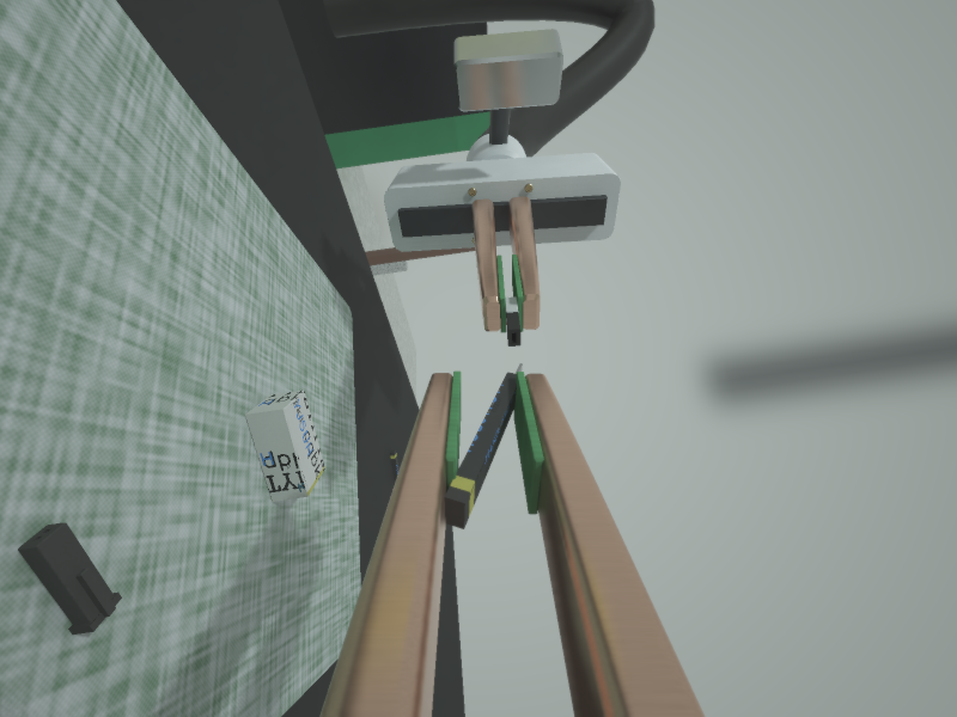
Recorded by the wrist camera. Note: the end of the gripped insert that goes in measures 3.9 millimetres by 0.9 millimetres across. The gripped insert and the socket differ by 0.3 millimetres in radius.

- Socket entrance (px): [514, 338]
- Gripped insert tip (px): [520, 367]
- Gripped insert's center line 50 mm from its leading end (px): [472, 473]
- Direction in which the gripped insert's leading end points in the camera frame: [0.32, -0.48, 0.82]
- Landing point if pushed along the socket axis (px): [518, 343]
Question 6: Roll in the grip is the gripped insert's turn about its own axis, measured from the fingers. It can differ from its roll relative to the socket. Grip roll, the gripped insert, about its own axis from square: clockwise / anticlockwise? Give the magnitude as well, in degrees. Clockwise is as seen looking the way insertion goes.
Unclear from this view: somewhere between 25.0 deg clockwise and 8.0 deg anticlockwise. I'd look again from closer, or from another side.
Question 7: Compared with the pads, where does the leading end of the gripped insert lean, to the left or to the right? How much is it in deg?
Right, 19.1 deg
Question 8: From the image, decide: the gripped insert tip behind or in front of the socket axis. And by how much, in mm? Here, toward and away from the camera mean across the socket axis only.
Behind, 2.6 mm
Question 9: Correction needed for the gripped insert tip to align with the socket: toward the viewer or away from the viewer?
Toward
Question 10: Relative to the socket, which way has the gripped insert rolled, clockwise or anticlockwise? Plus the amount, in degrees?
Unclear from this view: somewhere between 10.0 deg clockwise and 23.0 deg anticlockwise. A closer look or another angle would help.
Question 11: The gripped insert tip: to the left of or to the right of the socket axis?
Right
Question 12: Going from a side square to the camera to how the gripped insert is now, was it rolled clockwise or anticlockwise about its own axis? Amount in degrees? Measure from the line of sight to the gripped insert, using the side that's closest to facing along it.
Can't tell exactly from this view: somewhere between 12.0 deg clockwise and 21.0 deg anticlockwise. I'd look again from closer, or from another side.
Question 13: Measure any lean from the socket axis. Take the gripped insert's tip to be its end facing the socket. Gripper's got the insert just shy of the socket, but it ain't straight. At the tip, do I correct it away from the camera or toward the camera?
Toward
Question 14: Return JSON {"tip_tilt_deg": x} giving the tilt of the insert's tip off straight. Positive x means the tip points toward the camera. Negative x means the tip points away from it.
{"tip_tilt_deg": -10.6}
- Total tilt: 19.7 deg
